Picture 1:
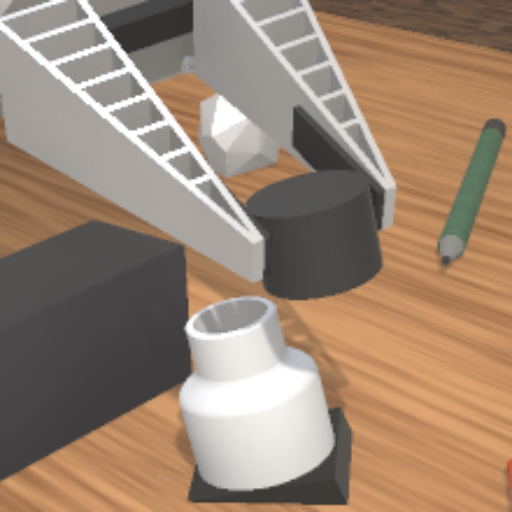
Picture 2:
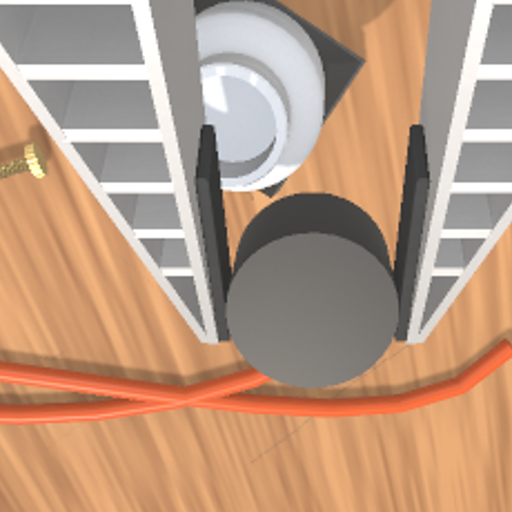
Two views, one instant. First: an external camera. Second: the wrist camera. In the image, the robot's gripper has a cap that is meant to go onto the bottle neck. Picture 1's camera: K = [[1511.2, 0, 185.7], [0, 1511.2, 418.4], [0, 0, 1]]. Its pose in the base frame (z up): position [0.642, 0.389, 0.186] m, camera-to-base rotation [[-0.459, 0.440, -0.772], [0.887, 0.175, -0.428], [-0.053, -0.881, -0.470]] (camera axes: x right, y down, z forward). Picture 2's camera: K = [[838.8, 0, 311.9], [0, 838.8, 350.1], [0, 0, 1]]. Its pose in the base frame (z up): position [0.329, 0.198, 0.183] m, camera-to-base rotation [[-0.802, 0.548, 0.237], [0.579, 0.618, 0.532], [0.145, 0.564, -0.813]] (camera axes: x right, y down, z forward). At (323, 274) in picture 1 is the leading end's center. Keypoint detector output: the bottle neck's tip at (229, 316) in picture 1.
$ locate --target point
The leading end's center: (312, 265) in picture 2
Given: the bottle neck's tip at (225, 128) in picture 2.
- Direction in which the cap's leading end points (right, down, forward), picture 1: [0.23, 0.87, 0.44]
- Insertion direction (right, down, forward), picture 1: [0.25, 0.87, 0.43]
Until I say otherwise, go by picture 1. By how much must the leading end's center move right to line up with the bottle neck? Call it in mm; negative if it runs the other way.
-22.8
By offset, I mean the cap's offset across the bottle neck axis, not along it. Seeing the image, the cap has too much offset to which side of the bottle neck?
The right
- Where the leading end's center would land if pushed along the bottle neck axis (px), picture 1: (332, 314)
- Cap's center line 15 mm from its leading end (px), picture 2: (312, 302)
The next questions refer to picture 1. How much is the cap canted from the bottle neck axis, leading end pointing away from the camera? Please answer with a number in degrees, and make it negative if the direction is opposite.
0
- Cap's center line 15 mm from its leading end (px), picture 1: (310, 211)
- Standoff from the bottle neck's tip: 9.9 mm
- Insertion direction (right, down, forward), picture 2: [0.02, -0.47, 0.88]
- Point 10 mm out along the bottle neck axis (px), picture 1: (219, 277)
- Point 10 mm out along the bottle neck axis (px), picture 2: (218, 143)
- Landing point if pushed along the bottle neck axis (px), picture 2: (313, 245)
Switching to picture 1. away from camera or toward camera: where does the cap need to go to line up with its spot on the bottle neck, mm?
away from camera, 13.4 mm
